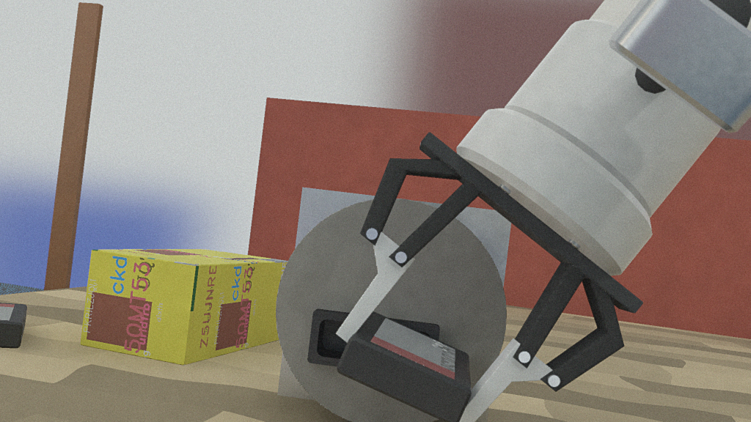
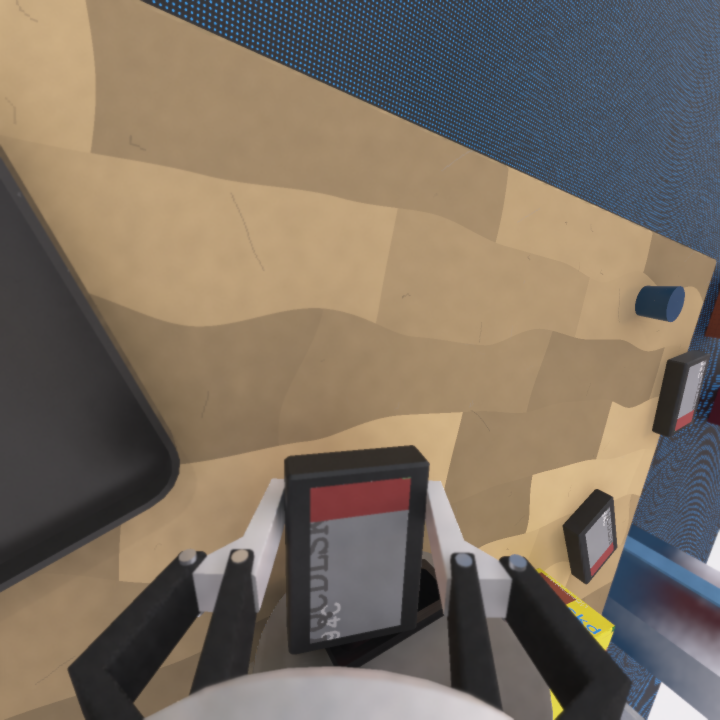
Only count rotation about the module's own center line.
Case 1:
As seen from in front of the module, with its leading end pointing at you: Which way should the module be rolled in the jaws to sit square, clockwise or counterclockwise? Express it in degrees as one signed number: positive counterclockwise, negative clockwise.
15
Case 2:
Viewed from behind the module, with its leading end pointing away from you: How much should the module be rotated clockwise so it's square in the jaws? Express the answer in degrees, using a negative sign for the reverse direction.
15
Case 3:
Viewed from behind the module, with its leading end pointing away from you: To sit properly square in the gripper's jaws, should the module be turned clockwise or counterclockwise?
clockwise
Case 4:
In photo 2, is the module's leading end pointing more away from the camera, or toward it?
away
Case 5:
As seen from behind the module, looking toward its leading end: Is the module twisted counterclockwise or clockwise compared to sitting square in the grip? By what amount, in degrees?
15 deg counterclockwise
